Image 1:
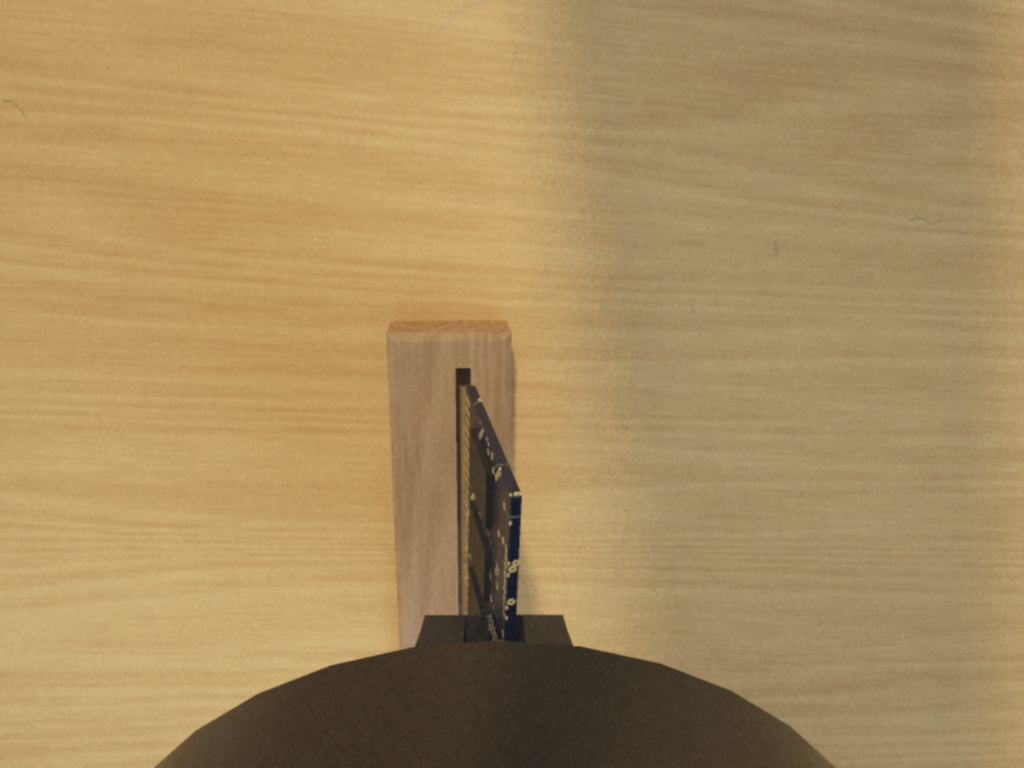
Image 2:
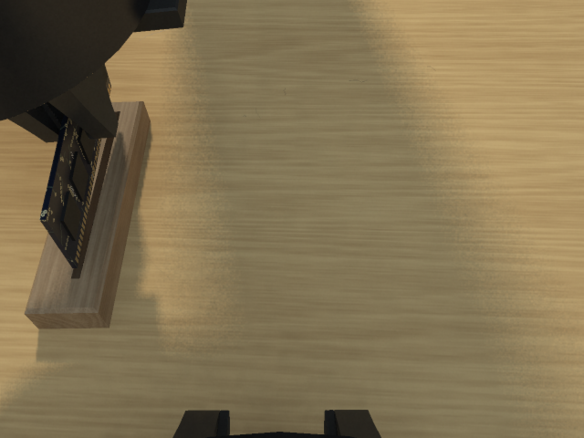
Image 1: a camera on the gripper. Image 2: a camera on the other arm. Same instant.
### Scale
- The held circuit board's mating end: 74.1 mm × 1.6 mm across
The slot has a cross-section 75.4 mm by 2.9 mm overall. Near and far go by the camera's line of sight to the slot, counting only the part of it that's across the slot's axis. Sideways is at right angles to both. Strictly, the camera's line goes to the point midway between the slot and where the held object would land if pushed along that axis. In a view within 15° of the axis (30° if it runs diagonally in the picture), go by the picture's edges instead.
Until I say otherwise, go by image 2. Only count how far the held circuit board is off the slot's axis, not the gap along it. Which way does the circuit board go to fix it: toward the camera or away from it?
Toward the camera, 0.9 mm.

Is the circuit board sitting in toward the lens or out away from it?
out

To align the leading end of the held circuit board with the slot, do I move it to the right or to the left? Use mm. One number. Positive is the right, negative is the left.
-1.2

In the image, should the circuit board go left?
Yes

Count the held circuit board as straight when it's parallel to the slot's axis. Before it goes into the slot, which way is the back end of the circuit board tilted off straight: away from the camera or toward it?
The back end is tilted 10.8° toward the camera.

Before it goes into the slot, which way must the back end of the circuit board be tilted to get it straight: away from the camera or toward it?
The back end must be tilted 10.8° away from the camera.

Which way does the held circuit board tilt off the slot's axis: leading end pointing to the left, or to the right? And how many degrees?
Left, 2.4°

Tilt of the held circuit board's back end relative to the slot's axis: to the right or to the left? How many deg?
Right, 2.4°

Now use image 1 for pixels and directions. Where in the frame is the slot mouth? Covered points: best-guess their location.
(464, 544)

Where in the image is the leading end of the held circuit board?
(468, 557)

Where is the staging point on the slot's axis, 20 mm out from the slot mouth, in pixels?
(468, 600)

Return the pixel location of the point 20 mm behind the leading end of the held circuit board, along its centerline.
(488, 630)

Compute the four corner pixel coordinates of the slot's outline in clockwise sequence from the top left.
(455, 369), (470, 369), (472, 694), (459, 695)

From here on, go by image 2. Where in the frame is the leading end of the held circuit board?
(93, 170)

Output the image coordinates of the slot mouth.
(98, 186)

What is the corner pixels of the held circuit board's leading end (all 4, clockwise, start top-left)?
(106, 89), (111, 90), (78, 264), (73, 263)

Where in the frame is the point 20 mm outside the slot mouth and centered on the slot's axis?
(78, 149)

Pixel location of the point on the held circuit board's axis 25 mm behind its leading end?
(75, 128)

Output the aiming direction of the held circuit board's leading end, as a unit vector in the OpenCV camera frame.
[-0.08, 0.45, 0.89]

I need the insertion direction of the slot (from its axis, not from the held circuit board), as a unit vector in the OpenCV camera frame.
[0.05, 0.57, 0.82]

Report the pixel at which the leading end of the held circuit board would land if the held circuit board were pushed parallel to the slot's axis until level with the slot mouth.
(100, 183)

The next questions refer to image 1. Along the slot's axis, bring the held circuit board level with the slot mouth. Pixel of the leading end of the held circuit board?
(467, 538)

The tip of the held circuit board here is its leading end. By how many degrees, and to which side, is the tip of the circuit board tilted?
7.2° to the left

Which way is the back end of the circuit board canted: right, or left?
It's canted right.

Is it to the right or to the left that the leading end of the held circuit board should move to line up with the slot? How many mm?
Left, 0.6 mm

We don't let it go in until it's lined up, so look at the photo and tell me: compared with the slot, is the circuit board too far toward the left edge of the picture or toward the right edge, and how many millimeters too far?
Toward the right edge, 0.6 mm
